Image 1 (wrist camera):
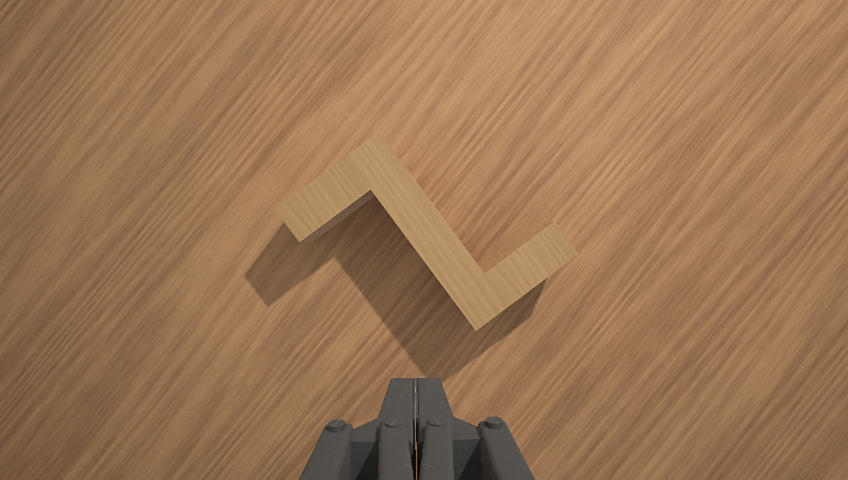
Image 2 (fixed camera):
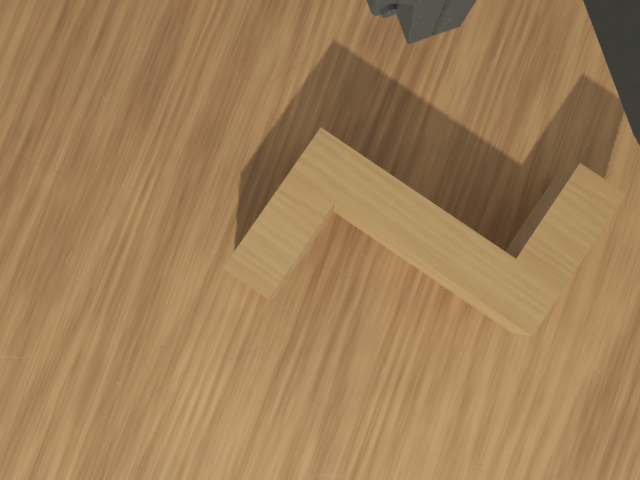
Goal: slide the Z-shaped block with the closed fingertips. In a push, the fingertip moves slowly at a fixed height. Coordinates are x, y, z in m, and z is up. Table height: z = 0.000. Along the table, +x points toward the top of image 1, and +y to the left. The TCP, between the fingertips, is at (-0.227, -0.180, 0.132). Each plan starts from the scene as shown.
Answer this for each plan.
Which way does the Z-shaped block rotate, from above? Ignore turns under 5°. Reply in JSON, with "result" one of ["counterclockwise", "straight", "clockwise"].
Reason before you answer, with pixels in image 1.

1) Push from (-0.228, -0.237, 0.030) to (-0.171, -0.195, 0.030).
Center of mass: (426, 231)
Path: (507, 338) to (438, 246)
The line of the push goes through the center of mass.
That leaves almost no lever to turn it.
Answer: {"result": "straight"}

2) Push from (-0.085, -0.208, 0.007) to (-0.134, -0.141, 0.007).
Center of mass: (426, 231)
Path: (456, 115) to (355, 189)
Looking along the push, its line passes 0.050 m right of the center of mass.
Pushing on the right turns it counterclockwise.
Answer: {"result": "counterclockwise"}

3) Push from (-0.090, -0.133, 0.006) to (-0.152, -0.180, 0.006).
Center of mass: (426, 231)
Path: (342, 123) to (414, 216)
The line of the push goes through the center of mass.
That leaves almost no lever to turn it.
Answer: {"result": "straight"}

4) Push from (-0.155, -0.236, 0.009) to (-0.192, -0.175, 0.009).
Center of mass: (426, 231)
Path: (500, 221) to (406, 277)
Looking along the push, its line passes 0.019 m left of the center of mass.
Pushing on the left turns it clockwise.
Answer: {"result": "clockwise"}

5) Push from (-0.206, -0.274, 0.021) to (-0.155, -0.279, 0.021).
Center of mass: (426, 231)
Path: (563, 301) to (570, 220)
Looking along the push, its line passes 0.090 m right of the center of mass.
Pushing on the right turns it counterclockwise.
Answer: {"result": "counterclockwise"}

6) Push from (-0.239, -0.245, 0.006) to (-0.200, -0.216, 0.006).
Center of mass: (426, 231)
Path: (511, 346) to (468, 288)
The line of the push goes through the center of mass.
That leaves almost no lever to turn it.
Answer: {"result": "straight"}
